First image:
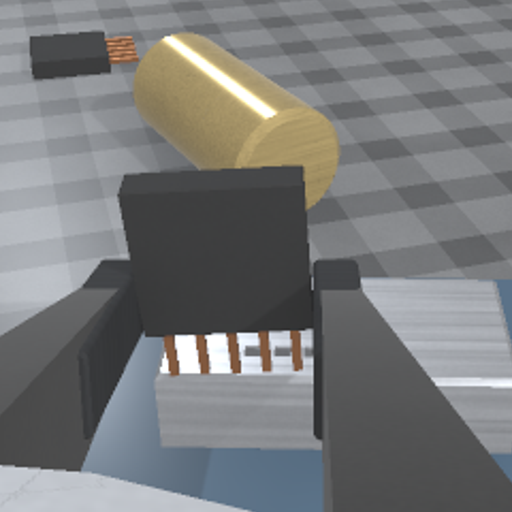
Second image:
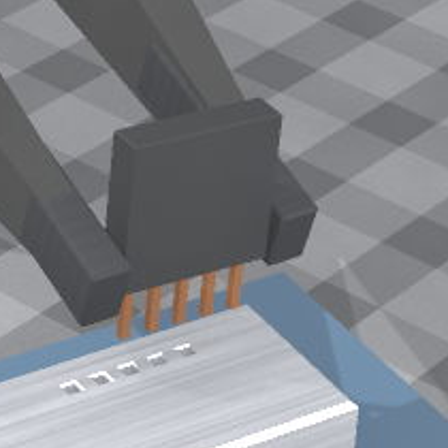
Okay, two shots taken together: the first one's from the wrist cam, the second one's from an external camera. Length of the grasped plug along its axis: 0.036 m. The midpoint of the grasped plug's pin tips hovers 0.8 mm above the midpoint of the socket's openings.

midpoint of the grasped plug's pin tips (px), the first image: (236, 370)
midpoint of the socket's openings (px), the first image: (312, 351)
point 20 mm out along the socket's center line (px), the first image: (313, 251)
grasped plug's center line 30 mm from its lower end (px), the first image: (215, 212)
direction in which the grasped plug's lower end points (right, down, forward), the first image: [0.06, 0.83, 0.56]
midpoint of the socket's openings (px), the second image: (130, 368)
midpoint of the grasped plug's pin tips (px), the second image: (177, 321)
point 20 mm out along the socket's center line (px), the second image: (135, 259)
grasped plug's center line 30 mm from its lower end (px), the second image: (196, 154)
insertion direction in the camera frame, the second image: [-0.06, 0.84, 0.53]
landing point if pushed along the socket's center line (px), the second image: (177, 325)
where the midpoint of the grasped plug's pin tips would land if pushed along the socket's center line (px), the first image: (236, 374)

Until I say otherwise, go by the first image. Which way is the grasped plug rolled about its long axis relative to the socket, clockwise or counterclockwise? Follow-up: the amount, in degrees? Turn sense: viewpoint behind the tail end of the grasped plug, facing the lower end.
counterclockwise, 1 degree

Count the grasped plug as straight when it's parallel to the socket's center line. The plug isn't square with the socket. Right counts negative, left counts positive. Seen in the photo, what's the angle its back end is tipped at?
3°

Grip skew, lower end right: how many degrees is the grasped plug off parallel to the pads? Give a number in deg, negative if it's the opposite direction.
3

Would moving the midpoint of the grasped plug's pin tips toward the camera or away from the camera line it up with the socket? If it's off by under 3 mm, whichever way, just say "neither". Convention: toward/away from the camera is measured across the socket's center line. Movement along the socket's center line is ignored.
away

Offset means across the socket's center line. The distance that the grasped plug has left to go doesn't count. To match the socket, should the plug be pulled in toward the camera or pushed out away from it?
Pushed out

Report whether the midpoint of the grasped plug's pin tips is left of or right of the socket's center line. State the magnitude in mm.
left, 12.8 mm

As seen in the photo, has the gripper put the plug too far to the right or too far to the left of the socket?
It has put it too far to the left.

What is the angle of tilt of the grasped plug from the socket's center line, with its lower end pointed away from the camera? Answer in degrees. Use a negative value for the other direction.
0

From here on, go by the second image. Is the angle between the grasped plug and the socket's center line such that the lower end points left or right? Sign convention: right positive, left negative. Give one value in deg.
-3

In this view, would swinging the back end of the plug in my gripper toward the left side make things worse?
No
